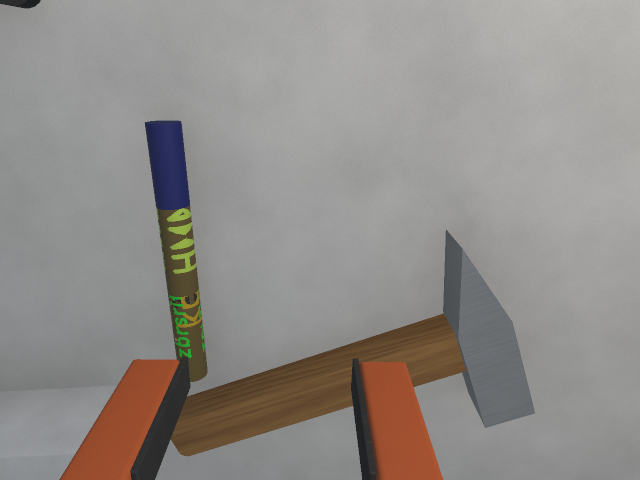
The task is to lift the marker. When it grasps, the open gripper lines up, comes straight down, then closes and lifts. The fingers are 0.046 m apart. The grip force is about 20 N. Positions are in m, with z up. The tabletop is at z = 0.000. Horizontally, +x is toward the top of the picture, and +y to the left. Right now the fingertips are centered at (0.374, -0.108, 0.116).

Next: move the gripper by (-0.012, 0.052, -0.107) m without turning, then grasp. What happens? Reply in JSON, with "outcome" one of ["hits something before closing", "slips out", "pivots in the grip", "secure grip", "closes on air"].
{"outcome": "secure grip"}

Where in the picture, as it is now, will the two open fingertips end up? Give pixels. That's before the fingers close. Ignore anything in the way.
(143, 260) and (232, 262)

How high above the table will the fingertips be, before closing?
0.009 m

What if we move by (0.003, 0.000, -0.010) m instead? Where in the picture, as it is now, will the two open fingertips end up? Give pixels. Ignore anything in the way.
(198, 342) and (350, 344)

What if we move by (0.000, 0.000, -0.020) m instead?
(205, 332) and (346, 334)
